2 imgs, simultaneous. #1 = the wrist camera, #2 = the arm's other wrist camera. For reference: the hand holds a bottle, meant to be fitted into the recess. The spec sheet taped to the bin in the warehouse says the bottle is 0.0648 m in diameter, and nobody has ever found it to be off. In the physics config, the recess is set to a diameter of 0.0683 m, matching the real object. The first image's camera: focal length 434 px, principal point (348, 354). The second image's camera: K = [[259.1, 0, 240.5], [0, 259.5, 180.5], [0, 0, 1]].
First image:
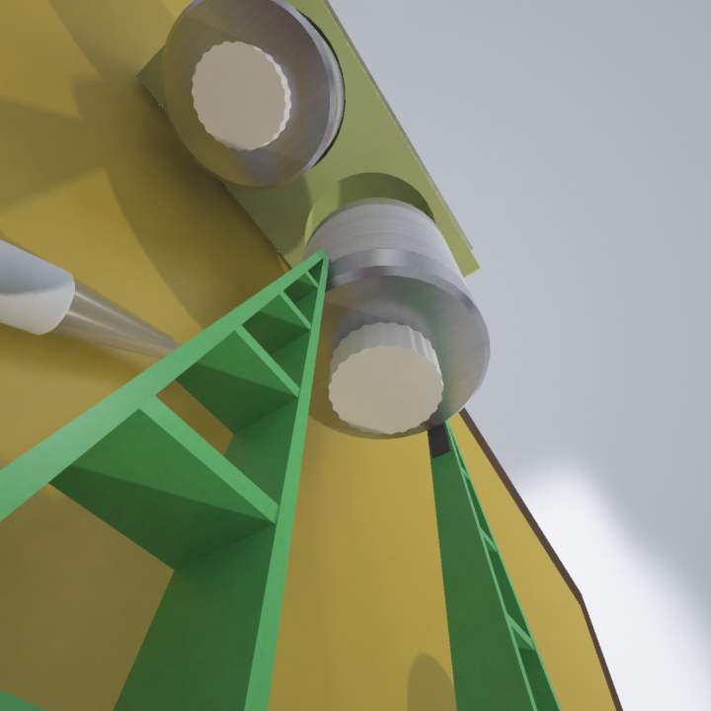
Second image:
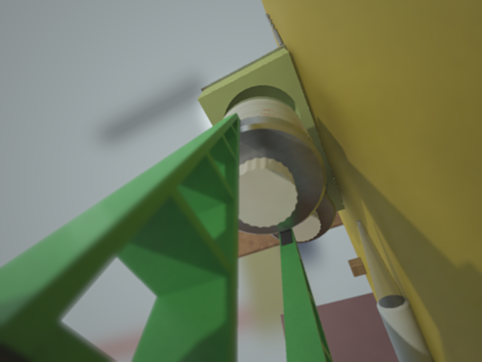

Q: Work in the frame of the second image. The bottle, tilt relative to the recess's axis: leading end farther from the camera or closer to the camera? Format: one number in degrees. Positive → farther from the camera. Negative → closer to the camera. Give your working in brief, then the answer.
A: If it were straight, the bottle would be seen about 22° from end-on
It's seen about 19° from end-on
Its tail end leans 22 - 19 = 3° closer to the camera, so its leading end points farther from the camera
Answer: +3
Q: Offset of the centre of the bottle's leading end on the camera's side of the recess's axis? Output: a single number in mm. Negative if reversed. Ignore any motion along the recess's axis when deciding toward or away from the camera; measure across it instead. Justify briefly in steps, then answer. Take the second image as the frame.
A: The second image: leading end at (260, 140), recess at (261, 125)
The first image: leading end at (375, 271), recess at (370, 242)
Let g be the gap along the axis, d the offset away from the second image's camera, and s the offset to the right in the second image
s ≈ -1.6 mm
In the second image it looks 10.8 mm out along the axis: 0.33 g + 0.95 d + 0.01 s = 10.8
In the first image it looks 12.3 mm out along the axis: 0.29 g - 0.93 d + 0.23 s = 12.3
Solving: g = 37.9 mm, d = -1.8 mm
Answer: +1.8
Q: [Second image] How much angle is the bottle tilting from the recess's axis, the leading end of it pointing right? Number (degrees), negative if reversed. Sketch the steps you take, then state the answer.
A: Leading end at (260, 140)
50 mm back along its center line: (261, 168)
If it were straight, that would be at (262, 172)
The difference has a component of 0.8 px left
At about 1.7 px/mm, that's 0.8 / 1.7 = 0.5 mm
Its tail end leans asin(0.5 / 50) = 1° that way, so its leading end points right
Answer: +1
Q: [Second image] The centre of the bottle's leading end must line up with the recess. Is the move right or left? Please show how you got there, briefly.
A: Leading end at (260, 140), recess at (261, 125)
Gap along the axis ≈ 38.5 mm
Pushed straight in, it lands at (259, 123)
Its miss has a component of 1.8 px left
Scale that way ≈ 1.13 px/mm
Offset = 1.8 / 1.13 = 1.6 mm
Answer: Right
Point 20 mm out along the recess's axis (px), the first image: (370, 255)
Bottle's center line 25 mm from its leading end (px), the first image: (377, 297)
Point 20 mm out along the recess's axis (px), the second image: (262, 133)
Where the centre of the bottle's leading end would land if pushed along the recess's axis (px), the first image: (374, 245)
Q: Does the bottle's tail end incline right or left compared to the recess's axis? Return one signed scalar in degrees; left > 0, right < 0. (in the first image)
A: -1
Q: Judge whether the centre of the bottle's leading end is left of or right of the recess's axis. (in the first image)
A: Right
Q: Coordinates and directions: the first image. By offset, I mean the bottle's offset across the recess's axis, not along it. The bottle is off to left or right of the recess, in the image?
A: Right
